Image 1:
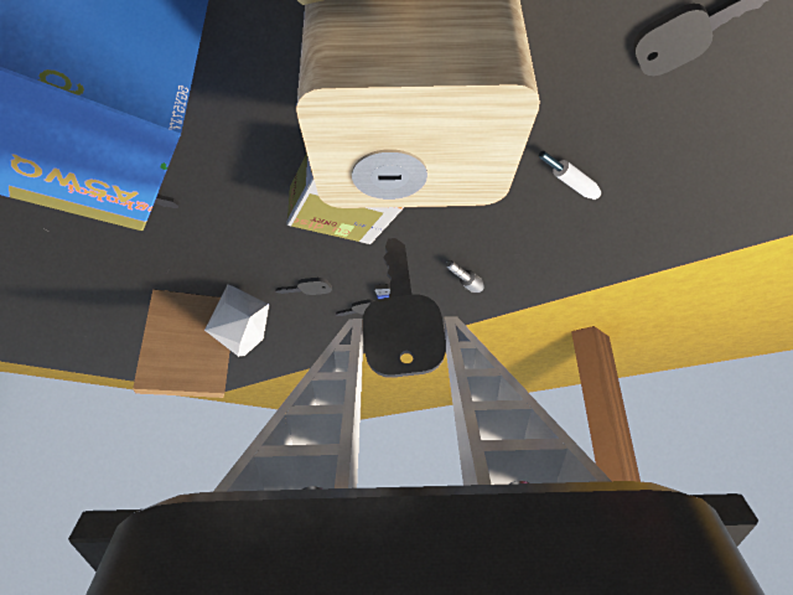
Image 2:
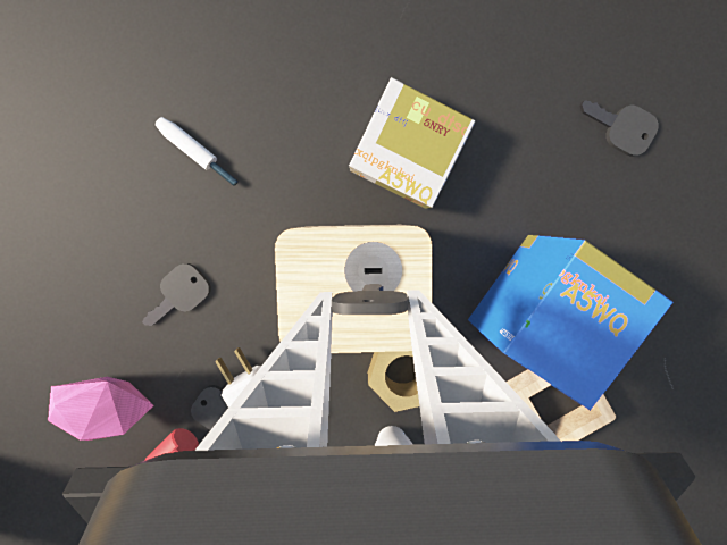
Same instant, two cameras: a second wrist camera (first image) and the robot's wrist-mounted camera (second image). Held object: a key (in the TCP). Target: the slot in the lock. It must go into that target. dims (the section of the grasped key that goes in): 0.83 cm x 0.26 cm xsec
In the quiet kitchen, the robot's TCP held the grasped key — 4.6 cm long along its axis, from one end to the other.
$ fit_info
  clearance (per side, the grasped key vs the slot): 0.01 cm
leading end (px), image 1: (391, 240)
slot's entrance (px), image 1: (389, 177)
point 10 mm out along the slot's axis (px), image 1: (390, 200)
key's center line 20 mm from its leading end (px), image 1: (398, 294)
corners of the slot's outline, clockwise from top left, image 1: (378, 175), (401, 174), (401, 179), (378, 180)
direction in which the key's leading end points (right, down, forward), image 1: [-0.11, -0.91, 0.39]
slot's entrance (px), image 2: (373, 270)
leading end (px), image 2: (375, 286)
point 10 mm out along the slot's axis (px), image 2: (374, 273)
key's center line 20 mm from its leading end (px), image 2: (372, 295)
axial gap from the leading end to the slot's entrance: 28 mm
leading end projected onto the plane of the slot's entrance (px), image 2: (373, 277)
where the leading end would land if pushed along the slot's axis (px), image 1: (390, 172)
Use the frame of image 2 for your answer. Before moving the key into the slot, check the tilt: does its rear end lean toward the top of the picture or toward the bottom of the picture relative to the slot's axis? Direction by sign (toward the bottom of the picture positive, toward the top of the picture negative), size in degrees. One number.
0
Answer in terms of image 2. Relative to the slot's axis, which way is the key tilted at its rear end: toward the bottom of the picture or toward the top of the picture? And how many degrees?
0°
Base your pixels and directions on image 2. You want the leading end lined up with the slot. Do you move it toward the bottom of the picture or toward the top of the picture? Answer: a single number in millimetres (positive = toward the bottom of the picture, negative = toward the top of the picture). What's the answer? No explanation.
-3
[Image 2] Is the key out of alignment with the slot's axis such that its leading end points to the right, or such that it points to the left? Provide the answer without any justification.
right
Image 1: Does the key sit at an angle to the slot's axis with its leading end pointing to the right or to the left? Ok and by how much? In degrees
left, 5°
